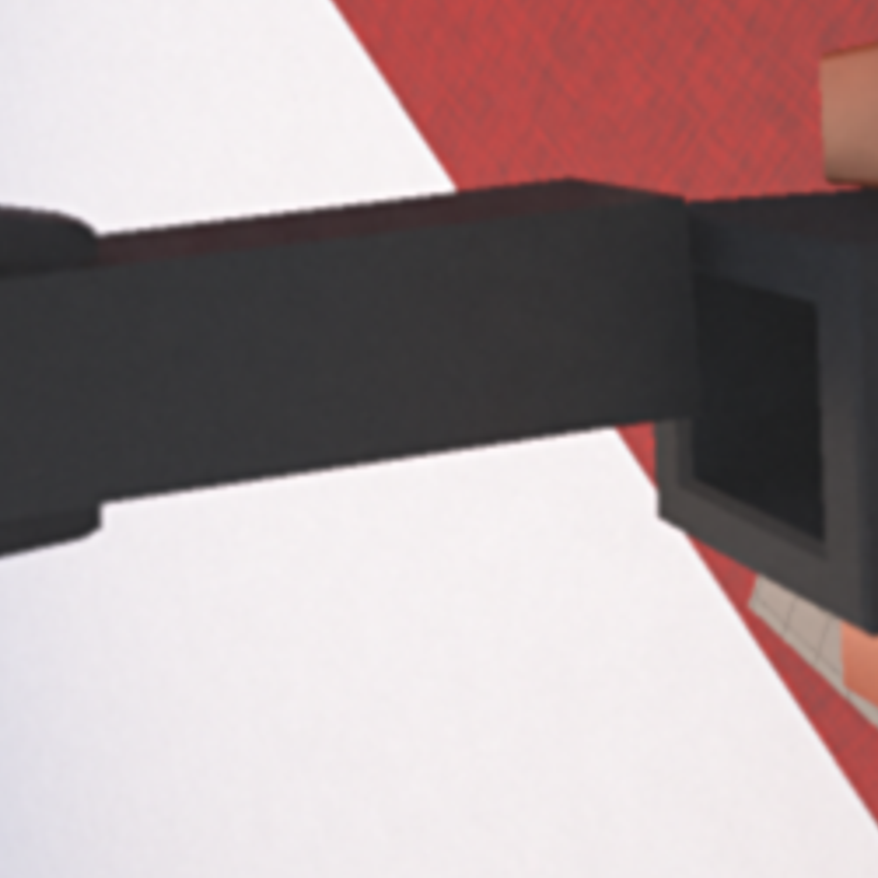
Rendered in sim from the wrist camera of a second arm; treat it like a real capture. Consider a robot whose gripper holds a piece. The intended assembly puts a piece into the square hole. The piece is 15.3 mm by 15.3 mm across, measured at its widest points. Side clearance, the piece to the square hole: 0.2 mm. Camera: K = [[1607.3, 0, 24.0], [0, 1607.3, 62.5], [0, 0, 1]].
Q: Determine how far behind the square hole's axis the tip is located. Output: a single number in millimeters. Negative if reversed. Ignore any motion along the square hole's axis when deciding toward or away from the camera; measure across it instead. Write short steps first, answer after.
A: Tip at (632, 289), square hole at (741, 398)
Gap along the axis ≈ 3.2 mm
Pushed straight in, it lands at (672, 285)
Its miss has a component of 49.5 px away from the viewer
Scale that way ≈ 7.67 px/mm
Offset = 49.5 / 7.67 = 6.5 mm
Final answer: 6.5

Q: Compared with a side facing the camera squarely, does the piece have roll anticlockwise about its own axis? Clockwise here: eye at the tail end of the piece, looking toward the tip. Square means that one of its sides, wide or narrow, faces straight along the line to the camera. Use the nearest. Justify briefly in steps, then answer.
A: Across its tip, its midline runs from (624, 185) to (640, 391)
Square to the camera, that would run from (612, 186) to (653, 394)
So it's rolled about 13° clockwise
Final answer: No

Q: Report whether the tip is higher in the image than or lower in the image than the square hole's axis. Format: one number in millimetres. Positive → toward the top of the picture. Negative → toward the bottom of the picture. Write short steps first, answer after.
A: Tip at (632, 289), square hole at (741, 398)
Gap along the axis ≈ 3.2 mm
Pushed straight in, it lands at (672, 285)
Its miss has a component of 118.2 px toward the top of the picture
Scale that way ≈ 14.34 px/mm
Offset = 118.2 / 14.34 = 8.2 mm
Final answer: 8.2

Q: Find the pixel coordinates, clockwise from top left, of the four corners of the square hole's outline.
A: (674, 268), (809, 304), (818, 546), (683, 479)

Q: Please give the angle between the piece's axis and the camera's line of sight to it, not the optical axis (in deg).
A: 60

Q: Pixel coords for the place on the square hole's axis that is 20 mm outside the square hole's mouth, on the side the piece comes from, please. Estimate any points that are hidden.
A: (467, 423)
